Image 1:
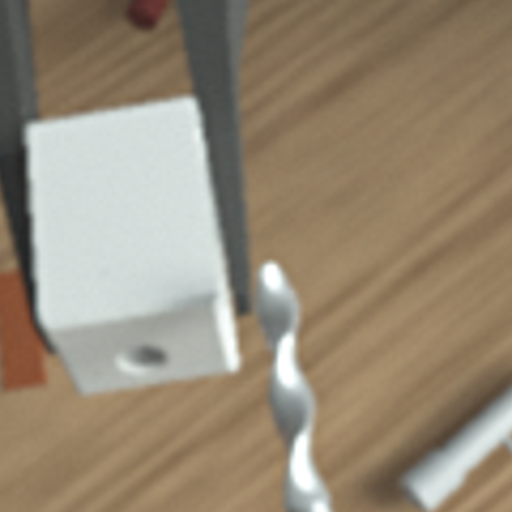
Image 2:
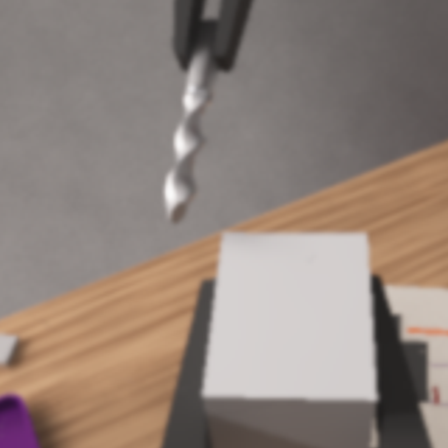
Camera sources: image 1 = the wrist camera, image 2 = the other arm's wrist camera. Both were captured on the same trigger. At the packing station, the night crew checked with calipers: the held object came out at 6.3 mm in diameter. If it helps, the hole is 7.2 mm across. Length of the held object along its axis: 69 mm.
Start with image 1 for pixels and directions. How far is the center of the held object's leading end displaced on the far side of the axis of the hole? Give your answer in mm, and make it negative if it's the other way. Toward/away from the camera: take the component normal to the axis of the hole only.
-20.7
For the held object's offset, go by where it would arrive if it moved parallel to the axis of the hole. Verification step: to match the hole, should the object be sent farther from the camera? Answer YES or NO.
YES
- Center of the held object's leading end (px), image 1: (272, 275)
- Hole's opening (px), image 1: (142, 359)
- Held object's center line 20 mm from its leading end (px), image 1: (290, 394)
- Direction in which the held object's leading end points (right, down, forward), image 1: [-0.12, -0.92, 0.37]
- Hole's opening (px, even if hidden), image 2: (299, 279)
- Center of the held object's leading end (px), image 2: (178, 212)
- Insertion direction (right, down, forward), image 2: [-0.06, 0.72, -0.69]
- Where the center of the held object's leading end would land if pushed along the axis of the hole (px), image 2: (178, 213)
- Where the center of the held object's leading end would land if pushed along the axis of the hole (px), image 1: (272, 274)
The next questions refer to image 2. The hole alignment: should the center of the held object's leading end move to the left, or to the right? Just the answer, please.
Right
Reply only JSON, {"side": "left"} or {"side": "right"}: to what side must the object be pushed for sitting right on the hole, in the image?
{"side": "right"}
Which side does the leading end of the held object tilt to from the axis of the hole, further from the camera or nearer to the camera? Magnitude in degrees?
0°
